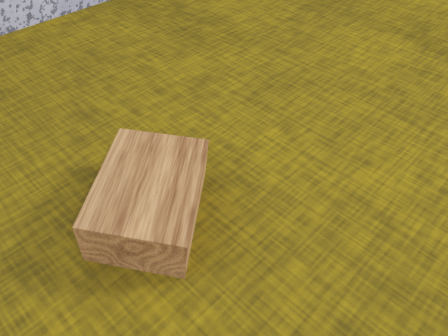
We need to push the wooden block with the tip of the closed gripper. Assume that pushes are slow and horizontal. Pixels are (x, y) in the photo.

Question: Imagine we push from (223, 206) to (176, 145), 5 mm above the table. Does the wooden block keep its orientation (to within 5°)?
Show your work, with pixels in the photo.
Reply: In the photo, it goes mostly up.
The center of mass is at (149, 196). Projected to the push's height, it's at (149, 206).
The push's line passes right of the center of mass.
Pushing up, right of the center of mass, turns it counterclockwise.
Answer: No
